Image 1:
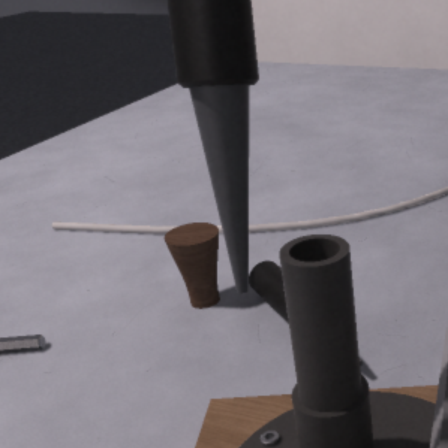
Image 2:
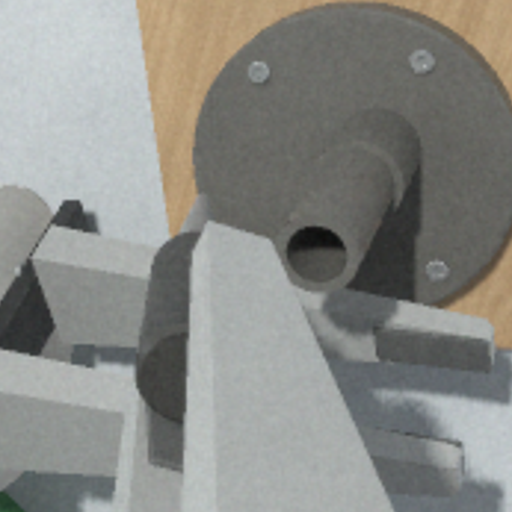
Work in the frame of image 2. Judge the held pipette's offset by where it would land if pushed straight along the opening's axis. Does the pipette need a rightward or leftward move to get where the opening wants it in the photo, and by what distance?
Rightward, 24 mm

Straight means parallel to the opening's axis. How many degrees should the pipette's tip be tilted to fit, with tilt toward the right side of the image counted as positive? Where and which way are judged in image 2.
15°

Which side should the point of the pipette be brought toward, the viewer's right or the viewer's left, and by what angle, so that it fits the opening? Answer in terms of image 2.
The viewer's right, 15°

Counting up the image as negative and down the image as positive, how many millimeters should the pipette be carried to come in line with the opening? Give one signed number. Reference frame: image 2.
+10 mm

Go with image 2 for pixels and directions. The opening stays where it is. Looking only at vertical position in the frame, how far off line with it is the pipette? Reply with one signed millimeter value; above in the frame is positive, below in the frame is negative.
+10 mm

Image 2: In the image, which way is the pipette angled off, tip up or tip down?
Tip down

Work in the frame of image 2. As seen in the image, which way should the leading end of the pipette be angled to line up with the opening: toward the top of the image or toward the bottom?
top
